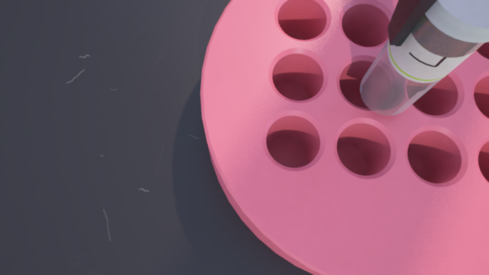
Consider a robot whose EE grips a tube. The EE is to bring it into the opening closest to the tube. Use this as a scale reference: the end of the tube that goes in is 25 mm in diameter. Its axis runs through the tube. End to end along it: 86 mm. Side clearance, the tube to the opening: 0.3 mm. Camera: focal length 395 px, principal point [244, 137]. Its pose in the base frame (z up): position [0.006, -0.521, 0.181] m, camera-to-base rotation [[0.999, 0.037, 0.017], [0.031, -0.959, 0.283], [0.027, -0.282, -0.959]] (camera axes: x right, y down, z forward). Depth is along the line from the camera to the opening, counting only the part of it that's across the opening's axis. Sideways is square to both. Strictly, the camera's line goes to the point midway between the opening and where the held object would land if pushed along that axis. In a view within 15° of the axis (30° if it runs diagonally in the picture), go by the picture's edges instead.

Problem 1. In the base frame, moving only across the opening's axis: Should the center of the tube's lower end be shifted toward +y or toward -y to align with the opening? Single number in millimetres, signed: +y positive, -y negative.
5.7
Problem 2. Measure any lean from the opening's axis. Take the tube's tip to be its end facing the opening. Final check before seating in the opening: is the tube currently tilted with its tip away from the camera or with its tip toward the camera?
It is tilted with its tip 4.4° away from the camera.
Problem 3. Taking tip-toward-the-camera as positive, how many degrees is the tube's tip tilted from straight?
-4.4 degrees
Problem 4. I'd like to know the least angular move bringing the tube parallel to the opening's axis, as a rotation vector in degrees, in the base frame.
[-3, 4, 0]
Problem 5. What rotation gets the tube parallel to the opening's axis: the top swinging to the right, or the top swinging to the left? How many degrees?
0.9° right
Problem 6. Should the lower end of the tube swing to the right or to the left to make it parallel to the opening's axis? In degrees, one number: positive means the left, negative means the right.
0.9
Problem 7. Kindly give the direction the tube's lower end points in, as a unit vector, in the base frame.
[0.06, 0.05, -1.00]
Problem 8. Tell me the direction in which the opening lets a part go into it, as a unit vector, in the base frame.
[0.00, 0.00, -1.00]
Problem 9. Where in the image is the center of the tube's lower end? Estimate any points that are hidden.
[385, 91]
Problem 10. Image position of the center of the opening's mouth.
[366, 82]
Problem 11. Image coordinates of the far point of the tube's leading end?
[400, 74]
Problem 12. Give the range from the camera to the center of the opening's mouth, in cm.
20.3 cm
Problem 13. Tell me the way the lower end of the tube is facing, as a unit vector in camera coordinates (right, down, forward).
[0.04, 0.24, 0.97]
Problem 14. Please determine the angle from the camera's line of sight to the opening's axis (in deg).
30.4
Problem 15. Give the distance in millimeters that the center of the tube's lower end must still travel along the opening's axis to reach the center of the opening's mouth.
3.1 mm
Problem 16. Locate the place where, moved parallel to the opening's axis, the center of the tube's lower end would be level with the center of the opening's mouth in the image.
[383, 93]
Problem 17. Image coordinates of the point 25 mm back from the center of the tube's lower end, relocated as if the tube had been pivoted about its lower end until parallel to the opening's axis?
[408, 67]
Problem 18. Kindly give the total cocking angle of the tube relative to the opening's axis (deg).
4.5
